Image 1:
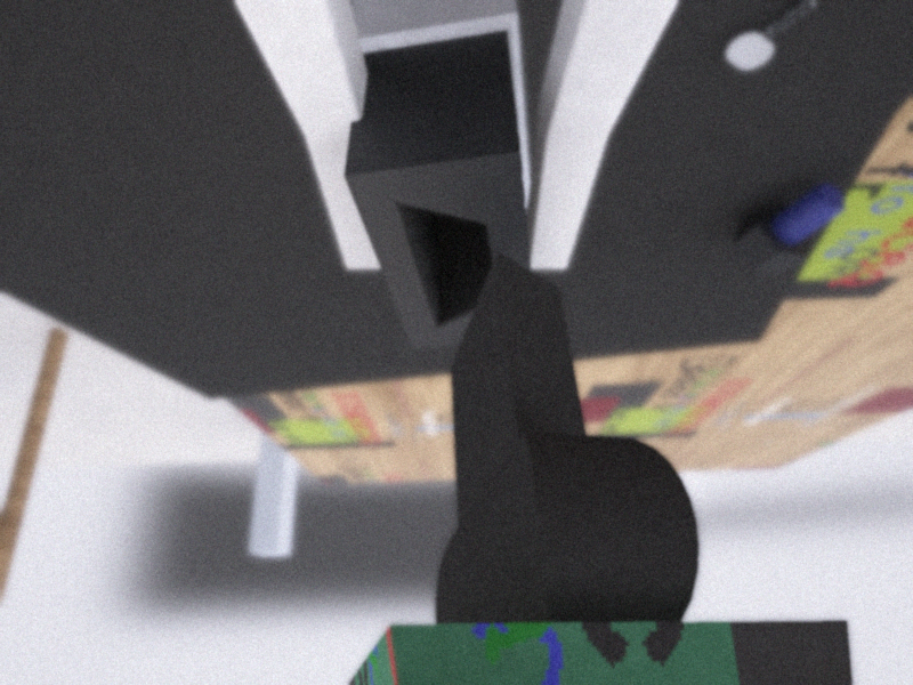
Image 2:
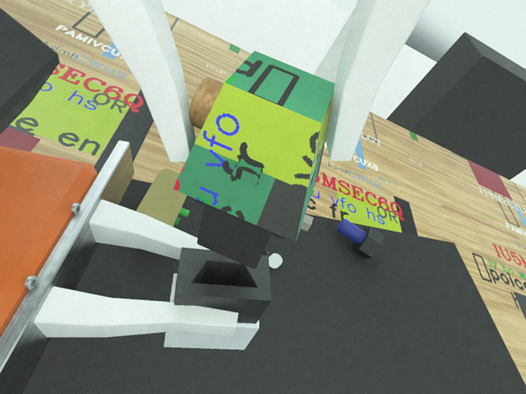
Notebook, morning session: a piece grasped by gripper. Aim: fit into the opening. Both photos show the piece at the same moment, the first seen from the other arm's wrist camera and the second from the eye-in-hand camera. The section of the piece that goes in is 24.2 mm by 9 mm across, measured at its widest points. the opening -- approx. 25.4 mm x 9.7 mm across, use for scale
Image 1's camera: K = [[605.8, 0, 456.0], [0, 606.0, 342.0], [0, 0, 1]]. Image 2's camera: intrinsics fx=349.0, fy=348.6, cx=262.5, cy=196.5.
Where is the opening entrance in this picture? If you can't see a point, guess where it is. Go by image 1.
[456, 269]
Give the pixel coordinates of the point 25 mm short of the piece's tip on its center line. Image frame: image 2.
[243, 207]
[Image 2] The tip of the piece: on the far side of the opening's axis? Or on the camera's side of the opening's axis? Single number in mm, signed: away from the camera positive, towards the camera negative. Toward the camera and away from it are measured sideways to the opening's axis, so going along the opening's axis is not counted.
5.9
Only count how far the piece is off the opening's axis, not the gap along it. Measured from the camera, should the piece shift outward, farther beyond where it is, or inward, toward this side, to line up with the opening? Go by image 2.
Inward
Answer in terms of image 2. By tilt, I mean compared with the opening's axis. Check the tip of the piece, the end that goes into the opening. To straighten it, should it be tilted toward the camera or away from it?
Away from it
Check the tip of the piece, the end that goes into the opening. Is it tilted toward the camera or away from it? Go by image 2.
Toward the camera
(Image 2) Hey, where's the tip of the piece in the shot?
[230, 248]
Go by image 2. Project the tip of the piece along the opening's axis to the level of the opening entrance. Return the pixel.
[226, 259]
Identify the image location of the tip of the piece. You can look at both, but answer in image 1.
[505, 317]
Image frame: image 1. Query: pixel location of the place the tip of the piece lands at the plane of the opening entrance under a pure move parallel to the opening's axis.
[501, 264]
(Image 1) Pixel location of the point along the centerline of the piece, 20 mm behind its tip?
[522, 466]
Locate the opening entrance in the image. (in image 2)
[225, 273]
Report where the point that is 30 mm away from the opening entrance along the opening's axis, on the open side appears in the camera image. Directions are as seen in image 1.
[460, 482]
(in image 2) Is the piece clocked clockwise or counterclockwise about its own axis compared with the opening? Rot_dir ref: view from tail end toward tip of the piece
Clockwise
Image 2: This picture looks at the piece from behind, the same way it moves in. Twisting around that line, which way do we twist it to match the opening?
Counterclockwise.
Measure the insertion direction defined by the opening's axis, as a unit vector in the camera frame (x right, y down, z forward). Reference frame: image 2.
[-0.25, 0.63, 0.73]
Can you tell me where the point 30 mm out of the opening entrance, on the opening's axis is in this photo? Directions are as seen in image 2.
[241, 230]
